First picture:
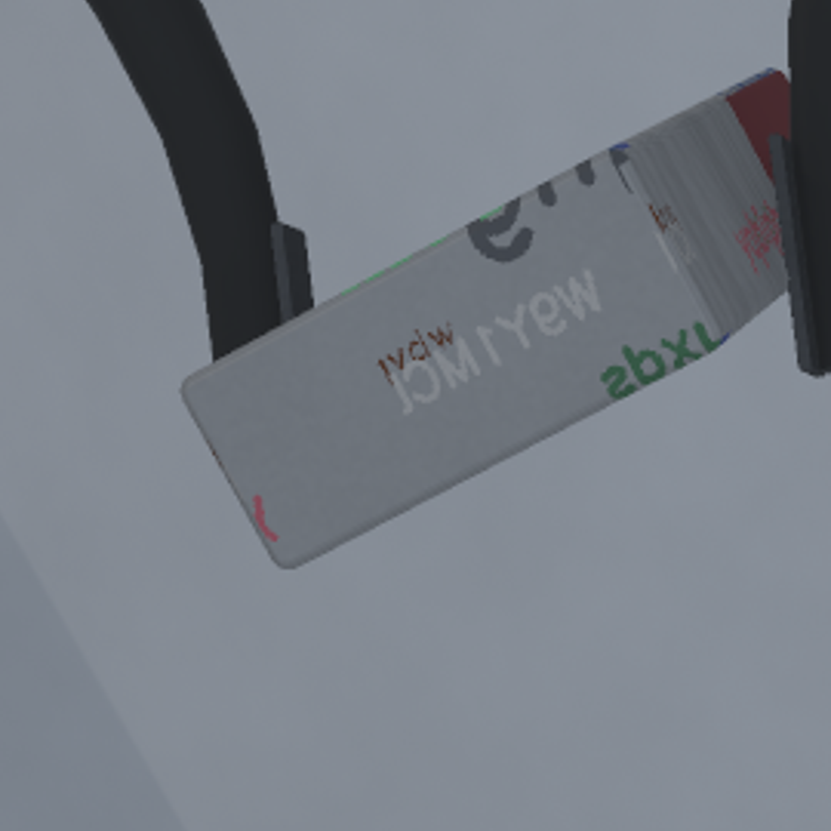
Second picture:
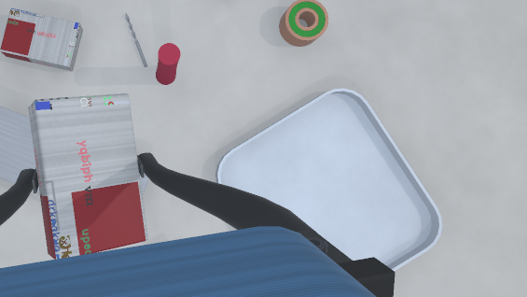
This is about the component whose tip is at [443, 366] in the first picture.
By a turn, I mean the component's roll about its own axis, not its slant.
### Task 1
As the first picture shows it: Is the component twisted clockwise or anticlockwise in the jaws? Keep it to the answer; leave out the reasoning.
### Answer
anticlockwise
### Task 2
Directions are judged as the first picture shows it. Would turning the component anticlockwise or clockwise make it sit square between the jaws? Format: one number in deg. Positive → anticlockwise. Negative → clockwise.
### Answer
-18
